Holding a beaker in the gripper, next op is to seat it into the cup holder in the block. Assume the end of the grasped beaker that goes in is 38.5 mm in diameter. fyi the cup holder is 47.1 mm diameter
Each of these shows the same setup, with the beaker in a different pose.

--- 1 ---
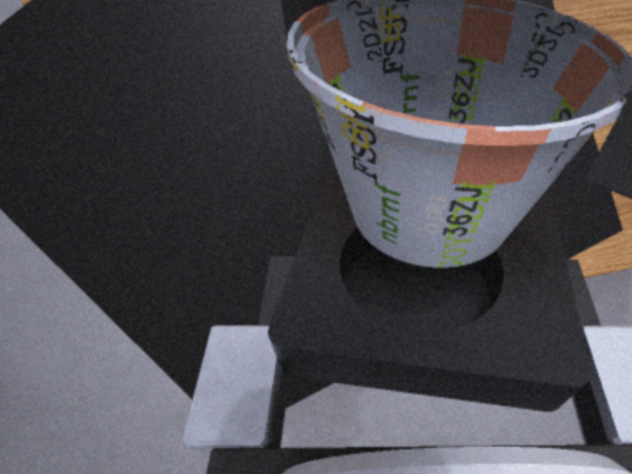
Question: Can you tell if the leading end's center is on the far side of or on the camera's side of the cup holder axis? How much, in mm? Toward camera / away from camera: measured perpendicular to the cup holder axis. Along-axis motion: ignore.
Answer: 0.0 mm
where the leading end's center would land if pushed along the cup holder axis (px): (421, 262)
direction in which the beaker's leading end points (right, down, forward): [-0.05, 0.61, 0.79]

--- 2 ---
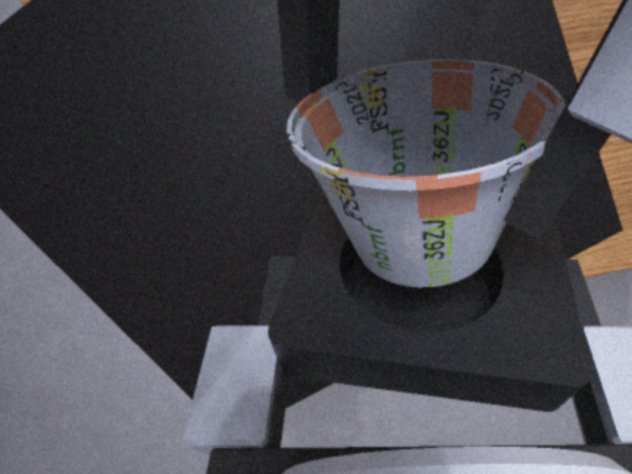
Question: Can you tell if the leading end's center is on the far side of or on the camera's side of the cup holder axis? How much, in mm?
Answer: far side, 5.0 mm
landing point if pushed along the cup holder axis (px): (422, 249)
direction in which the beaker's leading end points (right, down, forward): [0.09, 0.67, 0.74]

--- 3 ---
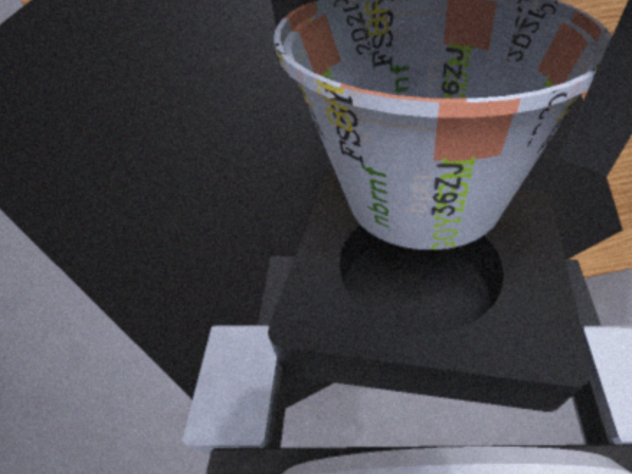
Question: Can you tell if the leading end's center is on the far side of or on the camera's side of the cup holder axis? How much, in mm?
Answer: far side, 4.2 mm
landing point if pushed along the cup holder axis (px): (416, 250)
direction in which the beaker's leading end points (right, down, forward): [0.01, 0.62, 0.78]

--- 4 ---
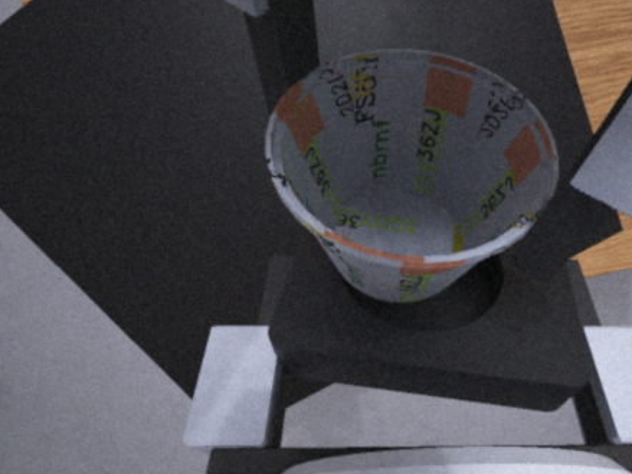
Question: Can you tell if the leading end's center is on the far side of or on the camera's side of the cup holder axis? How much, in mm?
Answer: far side, 3.1 mm
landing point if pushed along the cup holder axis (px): (397, 250)
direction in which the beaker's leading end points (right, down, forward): [-0.06, 0.44, 0.89]

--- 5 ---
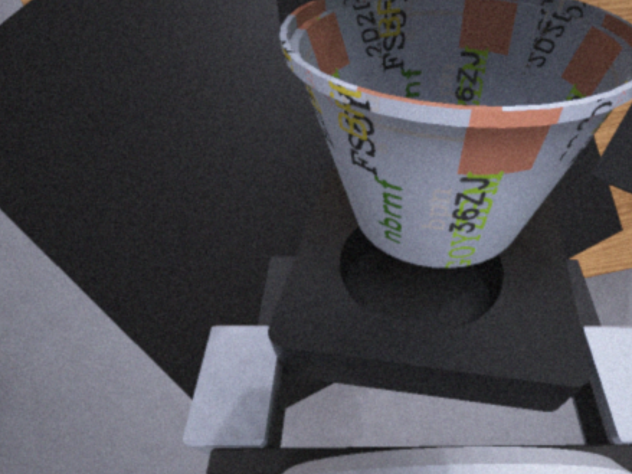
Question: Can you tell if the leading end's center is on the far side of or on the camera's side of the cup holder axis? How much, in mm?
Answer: camera's side, 2.7 mm
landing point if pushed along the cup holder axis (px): (425, 269)
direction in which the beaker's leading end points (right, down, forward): [-0.01, 0.63, 0.78]

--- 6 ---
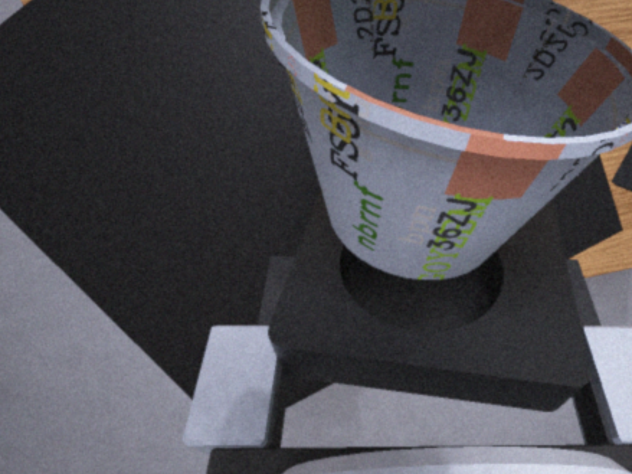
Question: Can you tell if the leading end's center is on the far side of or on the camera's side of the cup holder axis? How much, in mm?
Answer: camera's side, 7.6 mm
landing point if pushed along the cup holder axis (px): (405, 280)
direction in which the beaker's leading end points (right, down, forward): [-0.15, 0.58, 0.80]
